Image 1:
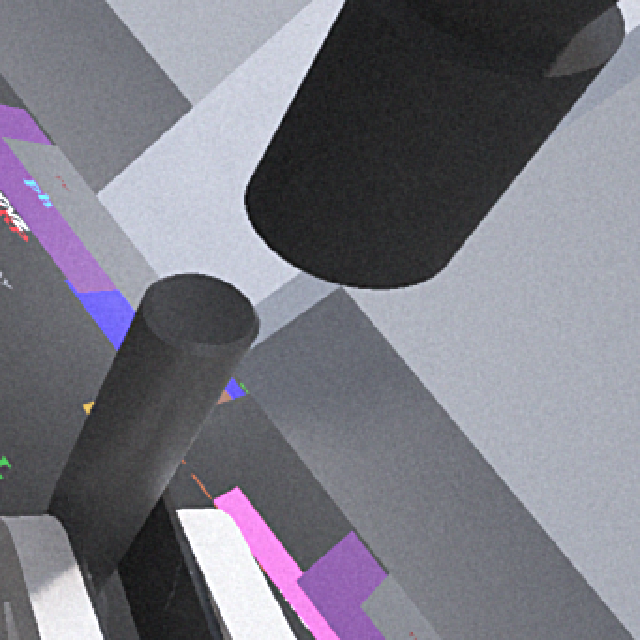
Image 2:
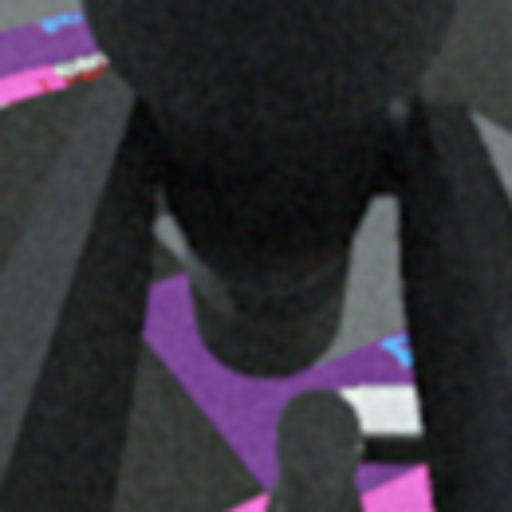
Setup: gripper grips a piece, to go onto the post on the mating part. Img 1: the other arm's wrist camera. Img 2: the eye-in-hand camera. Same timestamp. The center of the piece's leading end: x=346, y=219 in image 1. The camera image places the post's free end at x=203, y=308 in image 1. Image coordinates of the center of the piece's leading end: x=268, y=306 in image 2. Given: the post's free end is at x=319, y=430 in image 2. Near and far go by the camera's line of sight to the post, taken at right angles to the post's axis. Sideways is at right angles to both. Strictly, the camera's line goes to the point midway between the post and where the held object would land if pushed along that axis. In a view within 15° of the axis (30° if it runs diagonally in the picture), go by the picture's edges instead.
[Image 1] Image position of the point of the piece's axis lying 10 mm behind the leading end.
x=431, y=89

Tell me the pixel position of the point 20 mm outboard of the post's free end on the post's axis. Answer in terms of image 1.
x=352, y=28

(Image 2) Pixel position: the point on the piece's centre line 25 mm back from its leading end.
x=268, y=193

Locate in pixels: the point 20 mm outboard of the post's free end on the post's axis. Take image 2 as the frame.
x=322, y=364

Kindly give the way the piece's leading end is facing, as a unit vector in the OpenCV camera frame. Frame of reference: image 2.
[-0.03, 0.52, 0.85]

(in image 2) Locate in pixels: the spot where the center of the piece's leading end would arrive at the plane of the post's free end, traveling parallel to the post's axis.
x=269, y=316

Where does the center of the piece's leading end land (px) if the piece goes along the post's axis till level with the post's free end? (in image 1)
x=325, y=252

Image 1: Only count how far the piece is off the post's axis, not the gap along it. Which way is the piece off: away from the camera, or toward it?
away

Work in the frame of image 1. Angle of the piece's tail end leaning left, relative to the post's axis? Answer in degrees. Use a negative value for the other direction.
-1
